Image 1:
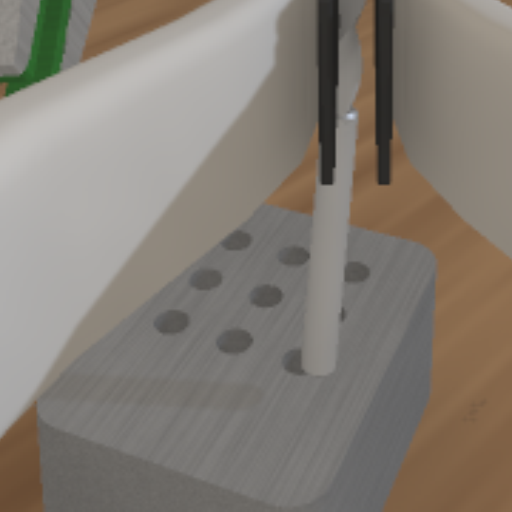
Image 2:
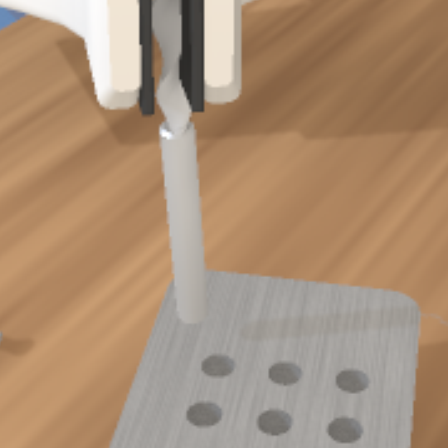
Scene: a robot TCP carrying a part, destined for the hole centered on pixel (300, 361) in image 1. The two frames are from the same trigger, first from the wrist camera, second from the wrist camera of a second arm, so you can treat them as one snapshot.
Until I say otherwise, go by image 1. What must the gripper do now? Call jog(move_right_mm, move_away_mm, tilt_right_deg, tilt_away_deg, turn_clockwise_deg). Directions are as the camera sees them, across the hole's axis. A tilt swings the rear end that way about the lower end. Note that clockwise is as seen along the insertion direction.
jog(-1.8, 5.0, -4, -6, 0)
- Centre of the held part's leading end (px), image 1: x=318, y=367
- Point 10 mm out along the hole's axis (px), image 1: x=301, y=278
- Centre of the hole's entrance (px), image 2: x=218, y=365
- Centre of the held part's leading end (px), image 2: x=193, y=314
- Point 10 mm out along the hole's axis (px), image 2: x=218, y=296
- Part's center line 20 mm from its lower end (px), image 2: x=181, y=179
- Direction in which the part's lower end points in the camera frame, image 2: [-0.05, 0.75, 0.66]
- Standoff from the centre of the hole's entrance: 3.7 mm
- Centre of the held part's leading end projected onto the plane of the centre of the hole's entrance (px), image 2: x=193, y=339
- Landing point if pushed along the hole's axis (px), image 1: x=317, y=398
